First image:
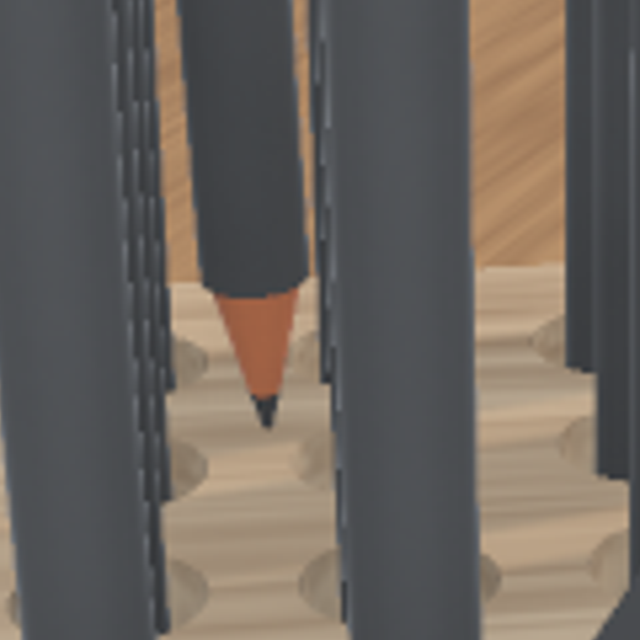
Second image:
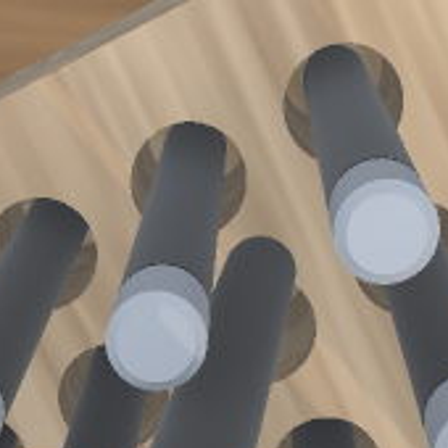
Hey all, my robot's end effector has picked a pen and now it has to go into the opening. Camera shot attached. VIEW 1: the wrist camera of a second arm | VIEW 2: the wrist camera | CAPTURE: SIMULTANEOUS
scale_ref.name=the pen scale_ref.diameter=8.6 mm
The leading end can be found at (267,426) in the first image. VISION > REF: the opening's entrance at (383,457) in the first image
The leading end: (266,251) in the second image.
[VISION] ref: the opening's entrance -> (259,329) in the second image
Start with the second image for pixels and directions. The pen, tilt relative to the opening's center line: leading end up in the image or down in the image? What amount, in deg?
0°
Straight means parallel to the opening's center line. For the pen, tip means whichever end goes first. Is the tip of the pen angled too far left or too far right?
Too far right
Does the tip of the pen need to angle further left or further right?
Further left
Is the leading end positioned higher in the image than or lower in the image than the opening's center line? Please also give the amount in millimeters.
10.2 mm higher
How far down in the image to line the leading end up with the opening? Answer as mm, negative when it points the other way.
+10.2
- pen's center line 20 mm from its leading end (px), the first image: (248,191)
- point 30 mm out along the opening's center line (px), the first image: (371,86)
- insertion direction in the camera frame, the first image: [-0.04, 0.90, 0.44]
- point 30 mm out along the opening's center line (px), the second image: (259,391)
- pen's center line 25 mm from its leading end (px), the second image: (253,293)
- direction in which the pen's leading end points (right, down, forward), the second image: [0.17, -0.37, 0.91]
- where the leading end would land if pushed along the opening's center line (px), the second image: (266,249)
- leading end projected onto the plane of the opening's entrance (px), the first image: (268,436)
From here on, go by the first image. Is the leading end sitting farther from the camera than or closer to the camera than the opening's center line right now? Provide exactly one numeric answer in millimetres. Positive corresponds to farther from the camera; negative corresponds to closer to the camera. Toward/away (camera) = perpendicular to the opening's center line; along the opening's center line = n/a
+4.9
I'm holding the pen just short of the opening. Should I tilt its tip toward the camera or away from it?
Toward the camera.
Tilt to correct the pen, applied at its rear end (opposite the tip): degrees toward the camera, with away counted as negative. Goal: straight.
-3°
